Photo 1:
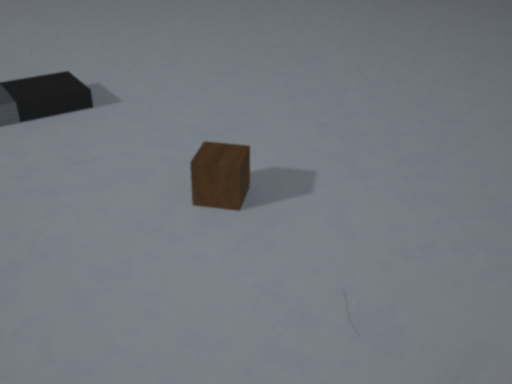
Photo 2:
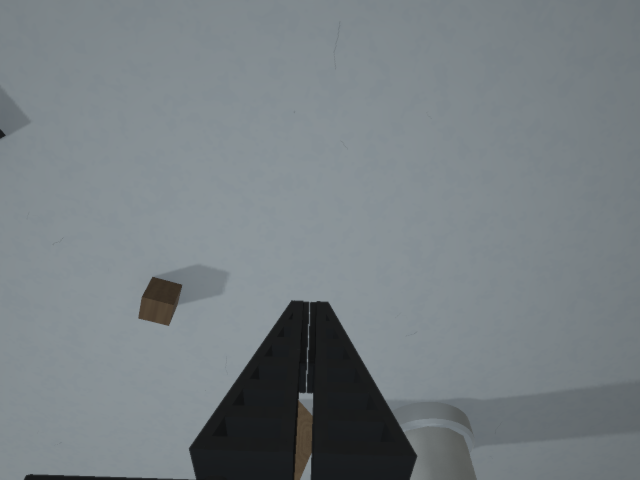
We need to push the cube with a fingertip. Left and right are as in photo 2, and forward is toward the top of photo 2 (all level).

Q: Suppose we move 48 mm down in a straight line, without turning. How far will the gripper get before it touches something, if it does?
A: All the way
